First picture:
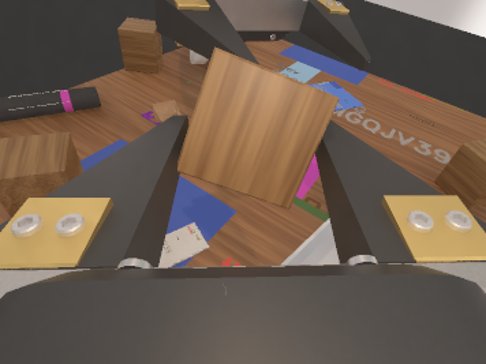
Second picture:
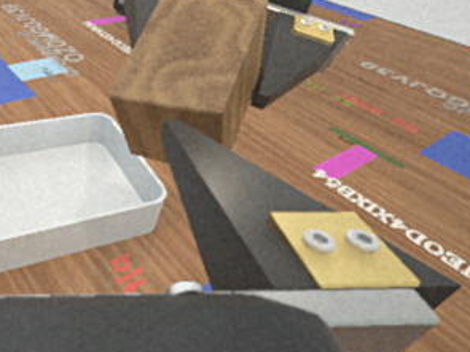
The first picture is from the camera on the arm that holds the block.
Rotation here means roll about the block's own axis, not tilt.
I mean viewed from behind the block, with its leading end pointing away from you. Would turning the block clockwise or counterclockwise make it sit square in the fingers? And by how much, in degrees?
Counterclockwise, 20°
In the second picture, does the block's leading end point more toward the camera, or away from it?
Toward
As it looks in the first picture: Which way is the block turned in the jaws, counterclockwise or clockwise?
Clockwise
